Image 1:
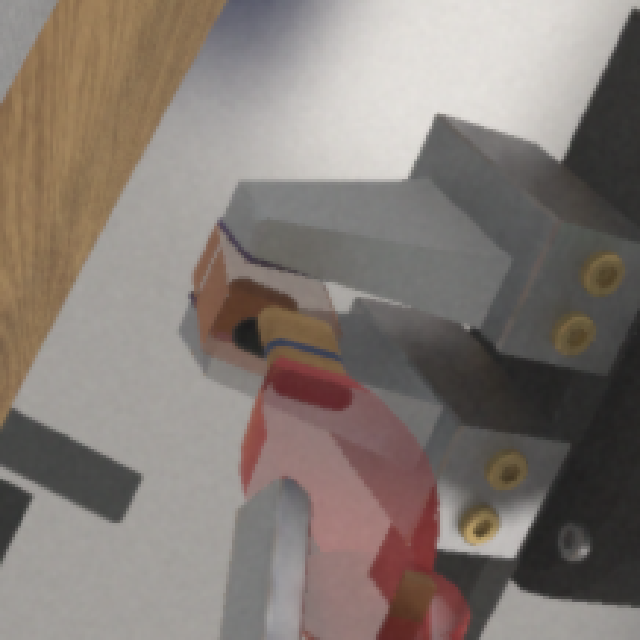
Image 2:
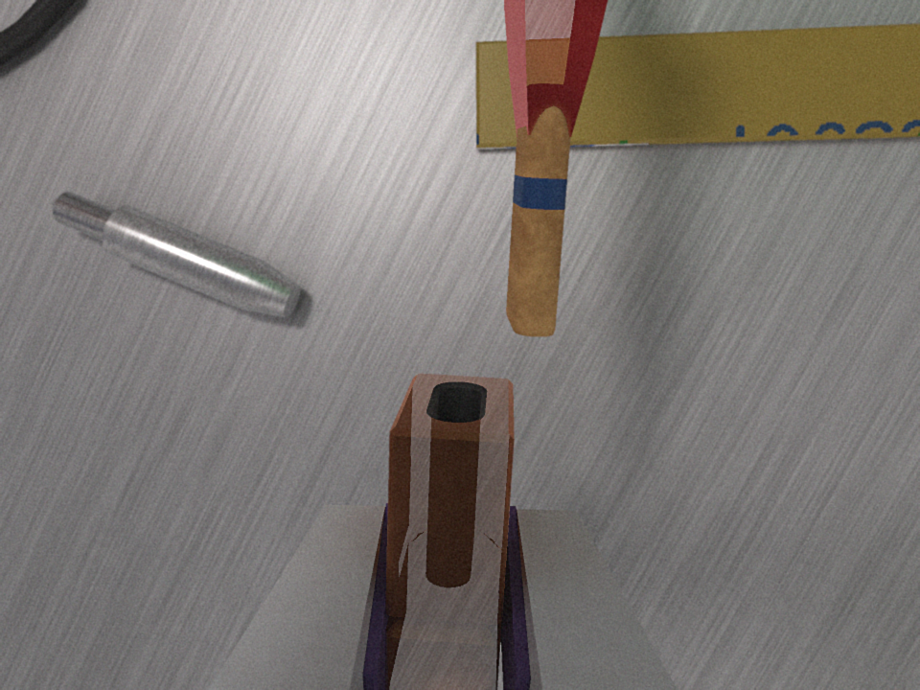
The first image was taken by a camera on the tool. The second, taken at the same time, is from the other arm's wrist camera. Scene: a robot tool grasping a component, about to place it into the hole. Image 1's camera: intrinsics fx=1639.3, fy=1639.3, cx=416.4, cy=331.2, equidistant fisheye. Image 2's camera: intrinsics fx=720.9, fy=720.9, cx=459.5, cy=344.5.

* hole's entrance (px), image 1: (272,343)
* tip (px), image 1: (294,325)
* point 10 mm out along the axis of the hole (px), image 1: (281,382)
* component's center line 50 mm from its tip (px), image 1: (367,583)
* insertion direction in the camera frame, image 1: [-0.17, -0.39, 0.91]
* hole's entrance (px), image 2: (458,400)
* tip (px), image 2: (529,324)
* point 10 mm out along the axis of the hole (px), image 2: (464,264)
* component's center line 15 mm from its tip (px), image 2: (544,101)
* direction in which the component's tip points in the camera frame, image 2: [-0.04, 0.97, 0.25]
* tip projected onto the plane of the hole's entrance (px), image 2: (523,403)
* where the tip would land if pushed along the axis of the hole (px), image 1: (289,303)
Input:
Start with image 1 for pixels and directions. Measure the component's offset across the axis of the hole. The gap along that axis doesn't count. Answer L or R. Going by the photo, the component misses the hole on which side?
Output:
R
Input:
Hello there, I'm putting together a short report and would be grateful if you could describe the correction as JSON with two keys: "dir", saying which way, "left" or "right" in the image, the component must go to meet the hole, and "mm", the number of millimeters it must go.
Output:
{"dir": "left", "mm": 2.8}
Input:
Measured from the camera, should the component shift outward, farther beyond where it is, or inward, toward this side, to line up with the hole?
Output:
Outward
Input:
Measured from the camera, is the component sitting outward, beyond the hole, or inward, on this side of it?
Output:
Inward
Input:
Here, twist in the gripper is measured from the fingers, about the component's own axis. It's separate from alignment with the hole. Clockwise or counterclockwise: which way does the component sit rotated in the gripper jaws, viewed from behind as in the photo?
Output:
Counterclockwise
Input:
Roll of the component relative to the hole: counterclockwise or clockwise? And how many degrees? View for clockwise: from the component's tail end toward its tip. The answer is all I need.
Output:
counterclockwise, 6°
